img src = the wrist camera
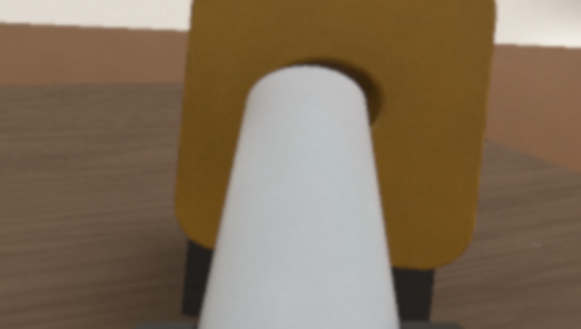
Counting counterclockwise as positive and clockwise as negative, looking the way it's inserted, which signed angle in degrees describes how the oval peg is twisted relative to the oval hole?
5°
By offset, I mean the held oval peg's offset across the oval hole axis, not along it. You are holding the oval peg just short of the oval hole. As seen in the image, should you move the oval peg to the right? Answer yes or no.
Yes
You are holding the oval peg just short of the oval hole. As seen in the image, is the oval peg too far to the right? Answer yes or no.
No
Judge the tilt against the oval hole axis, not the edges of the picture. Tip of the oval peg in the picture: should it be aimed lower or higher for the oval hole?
lower
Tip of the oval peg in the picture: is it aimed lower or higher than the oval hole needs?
higher
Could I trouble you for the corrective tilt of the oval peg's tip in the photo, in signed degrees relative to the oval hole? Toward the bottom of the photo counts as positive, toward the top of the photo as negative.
+9°
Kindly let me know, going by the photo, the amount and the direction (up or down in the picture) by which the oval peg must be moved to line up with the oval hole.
Down, 2.4 mm
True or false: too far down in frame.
False
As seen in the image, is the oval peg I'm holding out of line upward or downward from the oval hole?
upward
